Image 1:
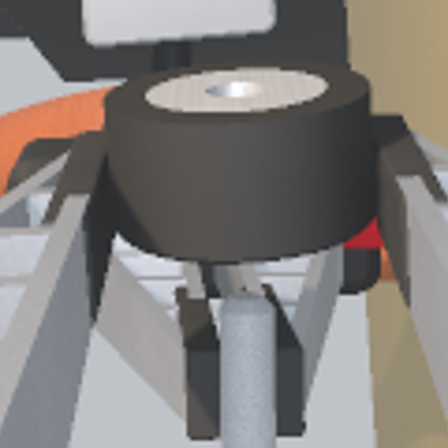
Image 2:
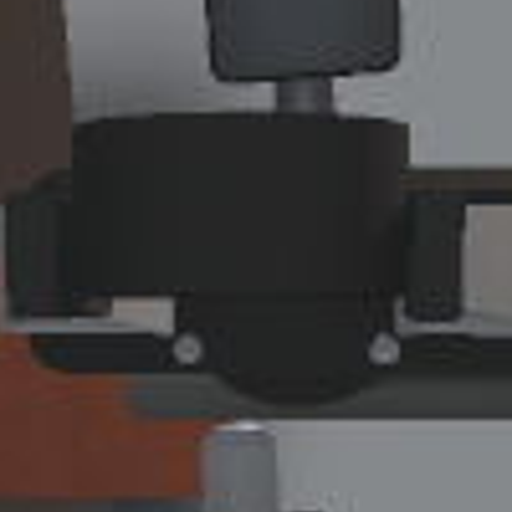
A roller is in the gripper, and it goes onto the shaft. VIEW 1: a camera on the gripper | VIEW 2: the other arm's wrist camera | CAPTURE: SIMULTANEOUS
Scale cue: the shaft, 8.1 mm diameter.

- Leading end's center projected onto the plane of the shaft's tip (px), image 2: [244, 415]
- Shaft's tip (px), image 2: [238, 426]
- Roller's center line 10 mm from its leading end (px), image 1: [239, 150]

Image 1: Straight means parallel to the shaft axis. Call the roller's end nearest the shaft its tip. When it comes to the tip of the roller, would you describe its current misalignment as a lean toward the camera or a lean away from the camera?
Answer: Away

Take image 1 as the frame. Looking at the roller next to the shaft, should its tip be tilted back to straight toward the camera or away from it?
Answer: Its tip should be tilted back toward the camera.
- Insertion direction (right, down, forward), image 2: [0.06, 0.99, 0.16]
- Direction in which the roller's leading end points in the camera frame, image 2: [0.00, 1.00, 0.06]
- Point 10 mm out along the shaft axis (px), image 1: [245, 229]

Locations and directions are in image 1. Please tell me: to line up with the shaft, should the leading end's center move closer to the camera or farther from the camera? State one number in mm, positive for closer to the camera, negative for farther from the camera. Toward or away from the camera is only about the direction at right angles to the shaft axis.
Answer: -7.0

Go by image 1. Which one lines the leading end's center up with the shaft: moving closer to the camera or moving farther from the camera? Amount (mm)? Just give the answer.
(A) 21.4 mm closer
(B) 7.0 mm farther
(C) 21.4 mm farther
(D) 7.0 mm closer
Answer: B

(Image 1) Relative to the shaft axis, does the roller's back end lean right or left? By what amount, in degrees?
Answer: 3 deg left
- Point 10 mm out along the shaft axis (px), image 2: [233, 335]
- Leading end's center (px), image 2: [238, 298]
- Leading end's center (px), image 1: [244, 218]
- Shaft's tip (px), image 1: [246, 296]
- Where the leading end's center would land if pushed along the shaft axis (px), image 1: [245, 310]

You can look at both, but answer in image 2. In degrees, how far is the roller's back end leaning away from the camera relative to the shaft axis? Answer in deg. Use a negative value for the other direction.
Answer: 6

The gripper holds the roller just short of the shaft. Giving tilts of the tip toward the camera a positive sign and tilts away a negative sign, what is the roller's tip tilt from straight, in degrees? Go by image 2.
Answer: +6°
